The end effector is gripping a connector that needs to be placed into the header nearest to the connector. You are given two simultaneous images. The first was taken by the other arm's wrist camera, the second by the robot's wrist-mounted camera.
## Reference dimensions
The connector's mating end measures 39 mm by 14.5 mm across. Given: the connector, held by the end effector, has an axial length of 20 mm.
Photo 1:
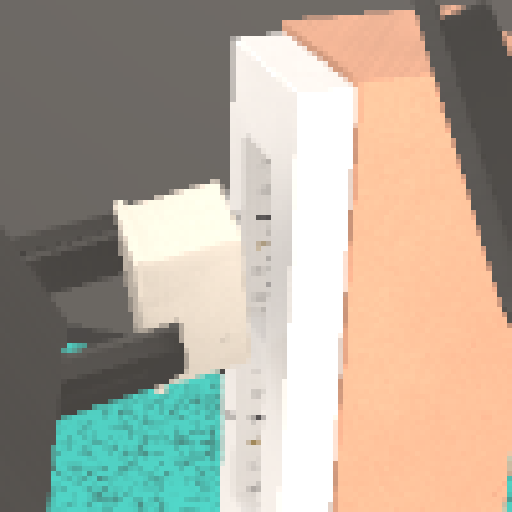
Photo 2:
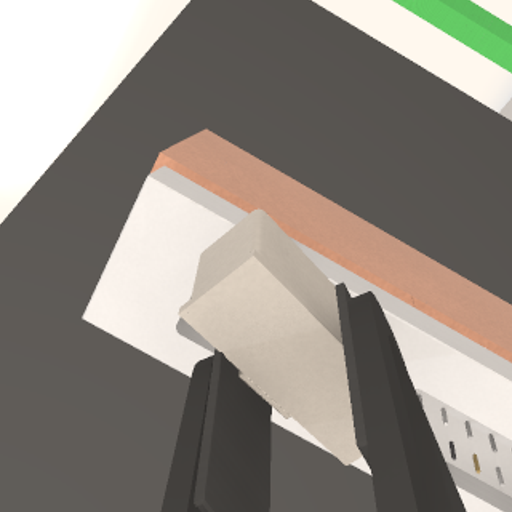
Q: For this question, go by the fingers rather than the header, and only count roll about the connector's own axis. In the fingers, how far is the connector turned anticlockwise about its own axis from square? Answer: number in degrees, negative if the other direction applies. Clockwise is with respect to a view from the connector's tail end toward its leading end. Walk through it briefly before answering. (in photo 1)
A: Across its leading end, its midline runs from [223, 245] to [247, 302]
Square in the fingers, that would run from [223, 240] to [247, 307]
So it's rolled about 15° anticlockwise
So: 15
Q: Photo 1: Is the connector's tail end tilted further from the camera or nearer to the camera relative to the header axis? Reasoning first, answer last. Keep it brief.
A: If it were straight, the connector would be seen about 71° from end-on
It's seen about 82° from end-on
Its tail end leans 82 - 71 = 11° further from the camera, so its leading end points nearer to the camera
So: Further
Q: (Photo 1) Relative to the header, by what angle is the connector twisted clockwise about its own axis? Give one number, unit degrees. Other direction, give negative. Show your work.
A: Across its leading end, its midline runs from [223, 245] to [247, 302]
Matched to the header, that would run from [225, 256] to [245, 291]
So it's rolled about 21° clockwise
So: 21
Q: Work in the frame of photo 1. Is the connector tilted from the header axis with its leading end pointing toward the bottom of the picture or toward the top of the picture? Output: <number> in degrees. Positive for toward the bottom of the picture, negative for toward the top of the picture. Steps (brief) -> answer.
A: Leading end at [235, 273]
10 mm back along its center line: [184, 288]
If it were straight, that would be at [185, 281]
The difference has a component of 6.9 px toward the bottom of the picture
At about 5.39 px/mm, that's 6.9 / 5.39 = 1.3 mm
Its tail end leans asin(1.3 / 10) = 7° that way, so its leading end points toward the top of the picture
So: -7
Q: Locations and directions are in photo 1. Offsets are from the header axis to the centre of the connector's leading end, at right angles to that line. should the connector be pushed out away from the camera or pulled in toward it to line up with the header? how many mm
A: pushed out away from the camera, 13.2 mm
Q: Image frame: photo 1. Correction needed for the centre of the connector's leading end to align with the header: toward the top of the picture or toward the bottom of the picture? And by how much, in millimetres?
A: 6.0 mm up
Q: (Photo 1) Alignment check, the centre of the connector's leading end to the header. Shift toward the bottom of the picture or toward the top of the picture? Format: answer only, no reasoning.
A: Up
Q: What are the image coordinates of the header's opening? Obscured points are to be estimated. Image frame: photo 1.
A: [254, 239]
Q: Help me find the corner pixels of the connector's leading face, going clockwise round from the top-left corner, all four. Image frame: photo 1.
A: [217, 177], [241, 235], [252, 363], [229, 307]
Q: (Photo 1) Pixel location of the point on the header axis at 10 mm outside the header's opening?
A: [207, 245]
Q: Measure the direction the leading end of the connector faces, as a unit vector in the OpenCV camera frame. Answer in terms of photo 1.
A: [0.95, -0.25, 0.16]
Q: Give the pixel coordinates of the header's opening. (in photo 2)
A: [275, 348]
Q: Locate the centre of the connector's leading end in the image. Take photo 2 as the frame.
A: [301, 306]
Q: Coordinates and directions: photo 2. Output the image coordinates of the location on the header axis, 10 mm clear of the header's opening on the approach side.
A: [268, 370]
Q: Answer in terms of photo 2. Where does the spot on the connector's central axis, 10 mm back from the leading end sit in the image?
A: [303, 336]
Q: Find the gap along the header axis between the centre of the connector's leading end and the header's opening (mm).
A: 9.7
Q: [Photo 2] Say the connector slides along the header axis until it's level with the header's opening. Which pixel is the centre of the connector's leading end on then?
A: [306, 288]
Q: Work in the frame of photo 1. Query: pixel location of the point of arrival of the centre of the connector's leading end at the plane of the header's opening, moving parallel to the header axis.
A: [282, 266]
